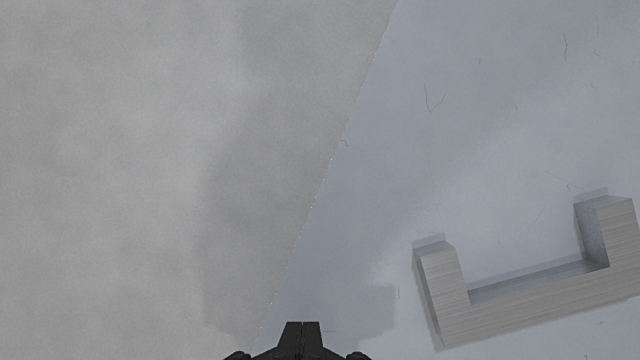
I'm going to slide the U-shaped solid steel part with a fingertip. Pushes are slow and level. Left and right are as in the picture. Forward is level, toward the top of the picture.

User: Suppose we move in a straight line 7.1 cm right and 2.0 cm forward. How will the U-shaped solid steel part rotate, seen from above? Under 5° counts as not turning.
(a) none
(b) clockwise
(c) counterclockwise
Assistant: a

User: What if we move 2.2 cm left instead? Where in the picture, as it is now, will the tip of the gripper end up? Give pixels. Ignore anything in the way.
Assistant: (253, 340)

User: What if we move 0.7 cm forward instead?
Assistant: (303, 325)
